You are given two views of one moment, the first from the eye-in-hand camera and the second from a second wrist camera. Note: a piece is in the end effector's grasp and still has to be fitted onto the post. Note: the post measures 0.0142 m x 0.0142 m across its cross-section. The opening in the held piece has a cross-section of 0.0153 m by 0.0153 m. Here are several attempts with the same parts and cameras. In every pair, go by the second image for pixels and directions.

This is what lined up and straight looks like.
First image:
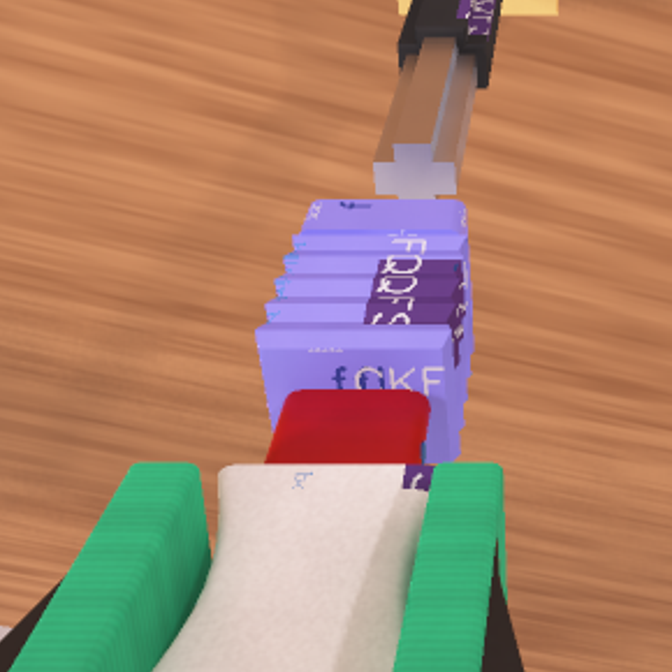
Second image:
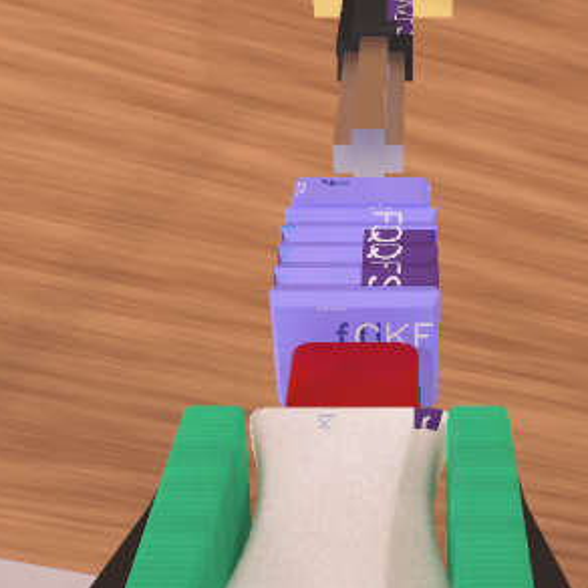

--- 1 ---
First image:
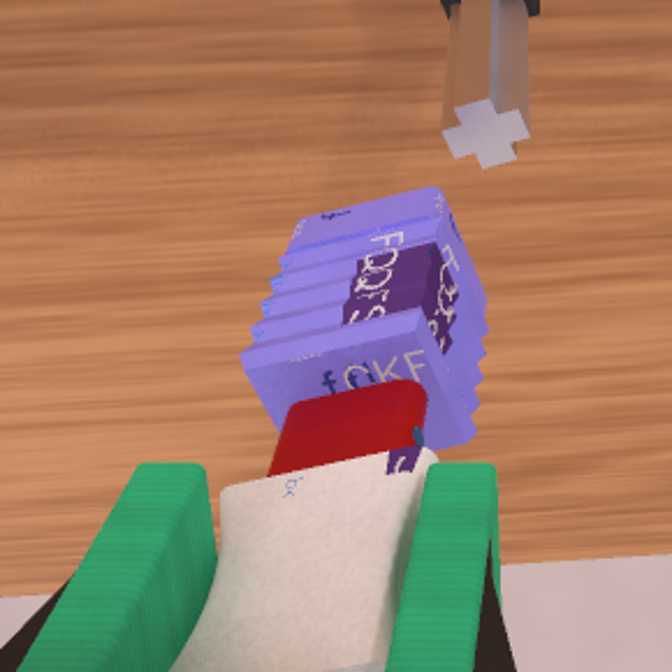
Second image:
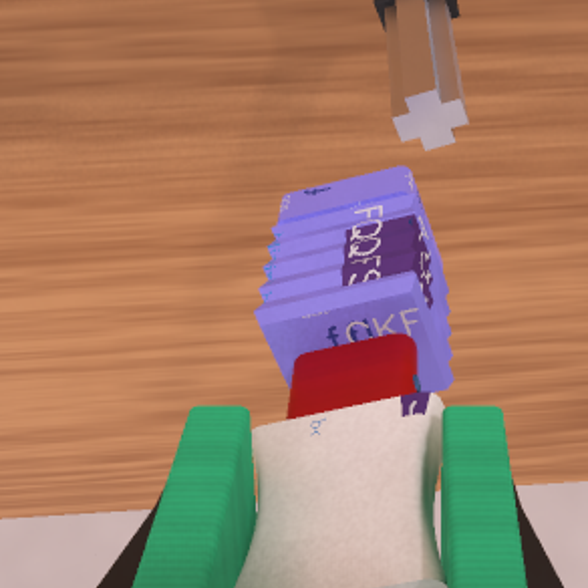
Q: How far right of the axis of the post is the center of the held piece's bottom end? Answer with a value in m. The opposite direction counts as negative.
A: -0.0142
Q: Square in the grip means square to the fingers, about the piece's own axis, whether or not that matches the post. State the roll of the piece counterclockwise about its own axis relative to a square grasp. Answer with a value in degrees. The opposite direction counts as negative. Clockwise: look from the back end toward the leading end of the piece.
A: +16
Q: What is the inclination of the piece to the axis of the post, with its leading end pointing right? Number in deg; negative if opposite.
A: +3
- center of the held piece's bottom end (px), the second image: (363, 231)
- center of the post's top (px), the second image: (430, 120)
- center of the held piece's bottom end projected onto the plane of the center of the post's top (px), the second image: (361, 136)
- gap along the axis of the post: 0.0276 m

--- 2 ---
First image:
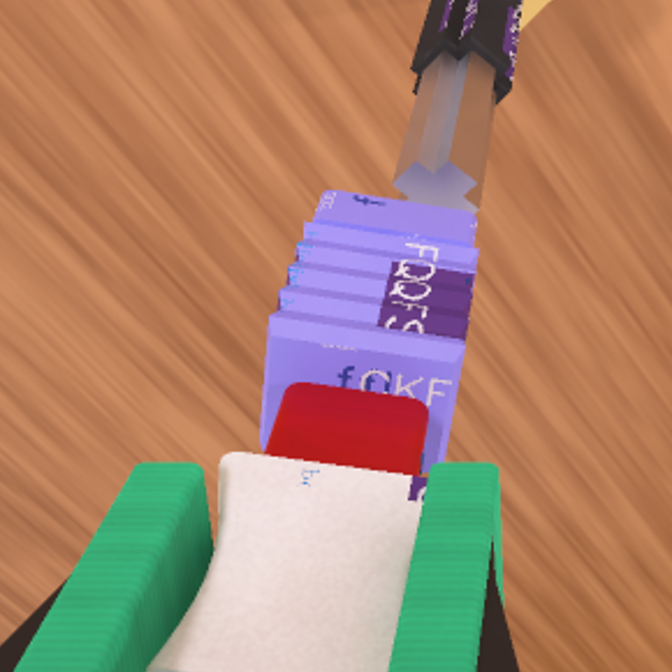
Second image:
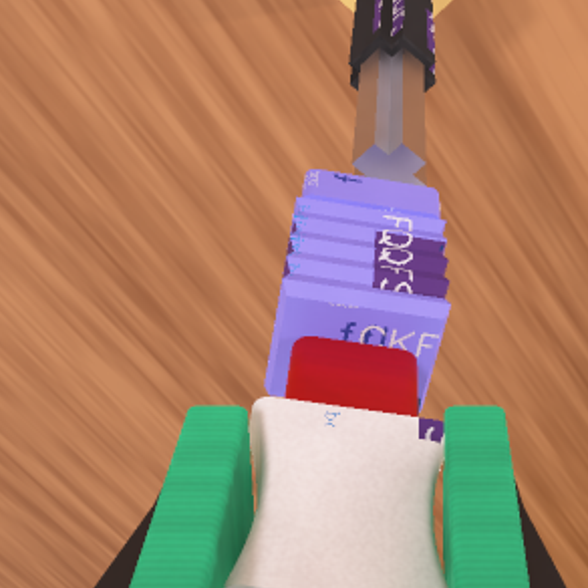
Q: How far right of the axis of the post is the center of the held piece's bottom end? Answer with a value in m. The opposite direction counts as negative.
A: -0.0045
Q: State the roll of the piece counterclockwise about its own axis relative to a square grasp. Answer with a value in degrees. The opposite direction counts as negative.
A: -11
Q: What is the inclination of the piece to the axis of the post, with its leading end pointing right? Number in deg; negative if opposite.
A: 0
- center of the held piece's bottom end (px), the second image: (362, 231)
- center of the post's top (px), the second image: (389, 175)
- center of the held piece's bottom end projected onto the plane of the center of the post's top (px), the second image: (366, 172)
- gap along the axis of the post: 0.0193 m

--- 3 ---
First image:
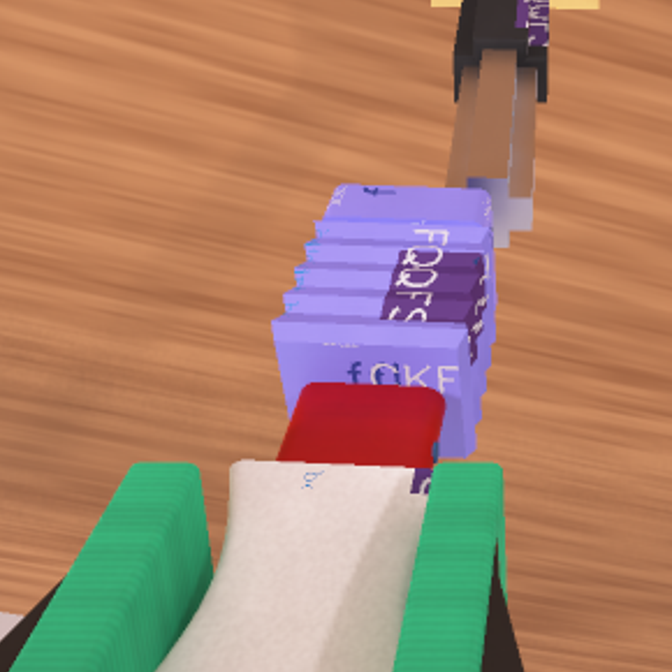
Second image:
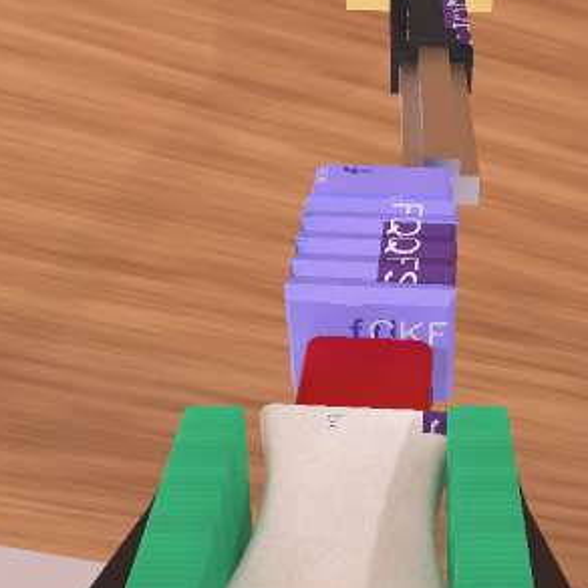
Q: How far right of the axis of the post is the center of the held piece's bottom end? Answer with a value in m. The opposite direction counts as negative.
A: -0.0102
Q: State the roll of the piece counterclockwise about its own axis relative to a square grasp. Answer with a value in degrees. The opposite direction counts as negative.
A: 0
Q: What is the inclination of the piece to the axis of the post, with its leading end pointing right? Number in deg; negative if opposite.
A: +4
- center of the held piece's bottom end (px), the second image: (385, 219)
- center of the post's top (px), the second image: (440, 189)
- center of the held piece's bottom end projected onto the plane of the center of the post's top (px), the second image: (385, 187)
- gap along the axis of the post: 0.0095 m

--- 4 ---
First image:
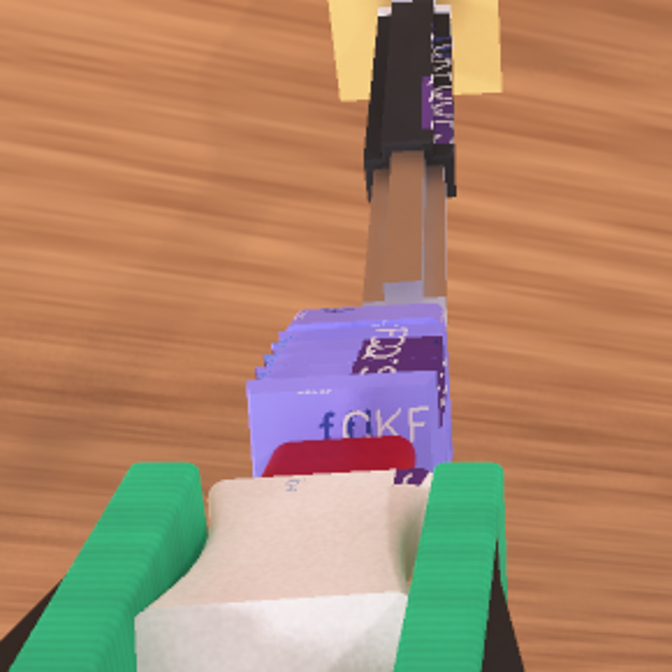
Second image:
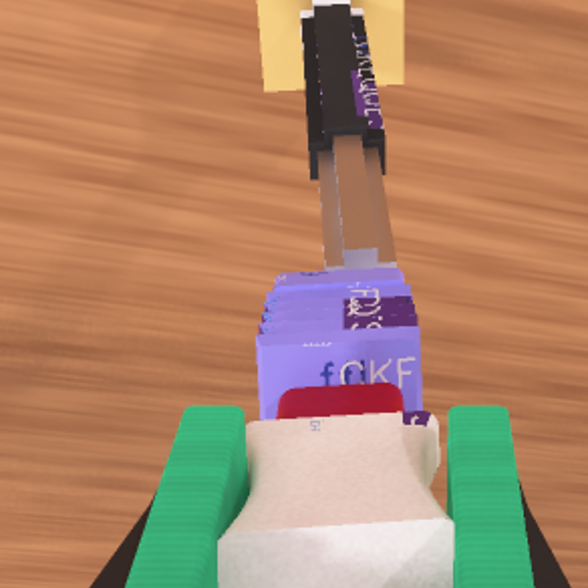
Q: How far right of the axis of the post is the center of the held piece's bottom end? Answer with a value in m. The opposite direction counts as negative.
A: -0.0048
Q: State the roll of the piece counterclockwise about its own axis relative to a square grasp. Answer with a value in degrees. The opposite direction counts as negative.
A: +2
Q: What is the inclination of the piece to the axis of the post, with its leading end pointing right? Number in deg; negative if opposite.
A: +2
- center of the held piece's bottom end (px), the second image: (341, 331)
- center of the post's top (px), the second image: (361, 277)
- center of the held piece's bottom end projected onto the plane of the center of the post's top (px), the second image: (337, 279)
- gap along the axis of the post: 0.0150 m

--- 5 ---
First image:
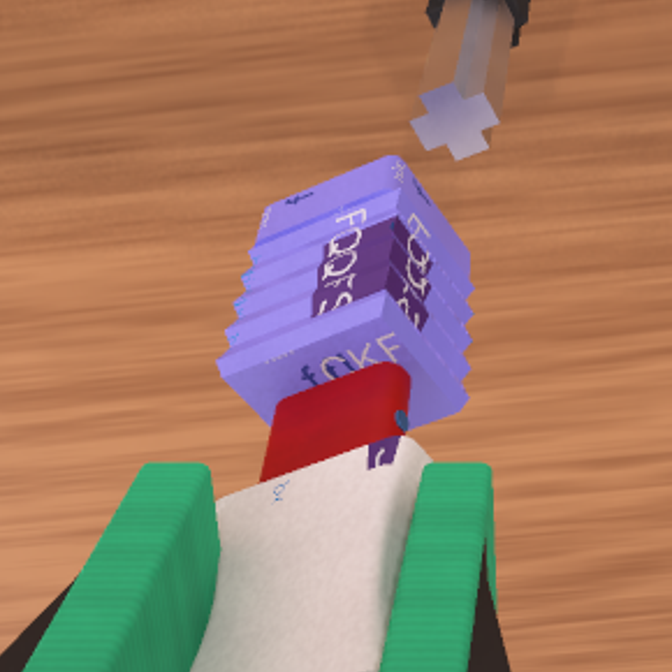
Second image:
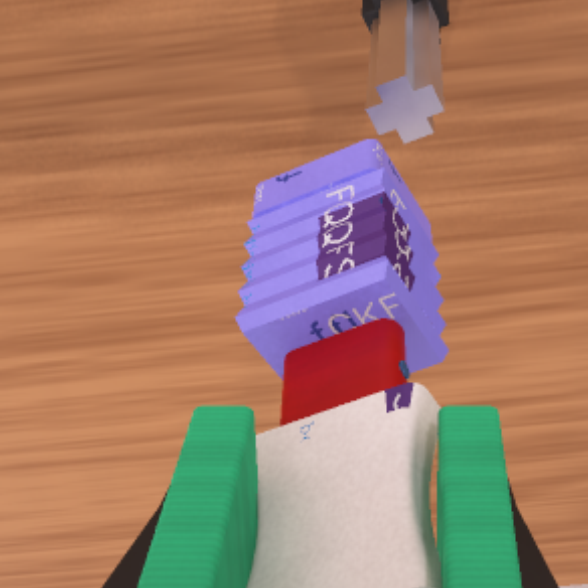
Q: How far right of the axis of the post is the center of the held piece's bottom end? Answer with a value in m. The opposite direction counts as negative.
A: -0.0102
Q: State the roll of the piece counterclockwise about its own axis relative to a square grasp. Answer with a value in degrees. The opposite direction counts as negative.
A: +25
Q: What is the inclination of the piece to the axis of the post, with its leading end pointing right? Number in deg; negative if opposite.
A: -3
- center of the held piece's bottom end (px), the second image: (344, 206)
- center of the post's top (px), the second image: (404, 110)
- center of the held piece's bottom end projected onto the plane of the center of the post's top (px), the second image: (352, 129)
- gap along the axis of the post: 0.0267 m
